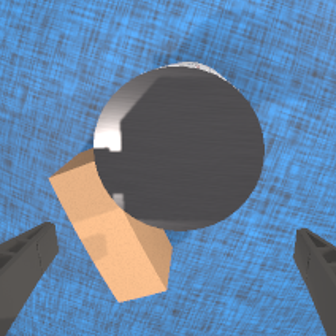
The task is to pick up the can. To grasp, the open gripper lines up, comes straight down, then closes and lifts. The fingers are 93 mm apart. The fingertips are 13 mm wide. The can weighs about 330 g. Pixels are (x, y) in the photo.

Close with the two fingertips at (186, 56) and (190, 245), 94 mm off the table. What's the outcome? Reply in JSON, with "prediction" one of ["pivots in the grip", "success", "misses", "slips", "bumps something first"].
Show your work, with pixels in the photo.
Way in: clear.
The fingers overlap it by 28 mm from their tips.
Width at the pads: 65 mm
Once gripped, the pads press on it head-on.
Weight: about 330 g
Center of mass: (184, 123), 3 mm horizontally from the middle of where it's gripped
The pads can hold that.
Answer: {"prediction": "success"}
